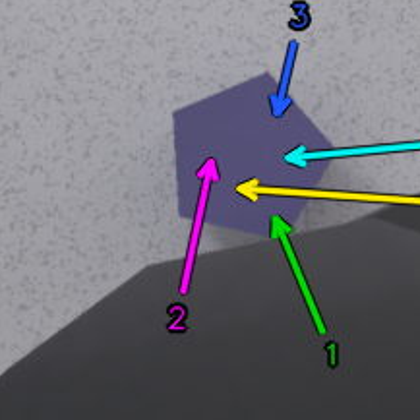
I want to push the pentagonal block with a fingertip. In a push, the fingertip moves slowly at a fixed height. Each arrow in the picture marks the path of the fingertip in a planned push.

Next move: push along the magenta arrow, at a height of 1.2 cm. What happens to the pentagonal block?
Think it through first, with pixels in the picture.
The push goes from (183, 291) to (211, 161).
In the picture, it goes mostly up.
The center of mass is at (251, 161).
The push's line passes left of the center of mass.
Pushing up, left of the center of mass, turns it clockwise.
Answer: It slides, and turns clockwise by about 30° (seen from above).
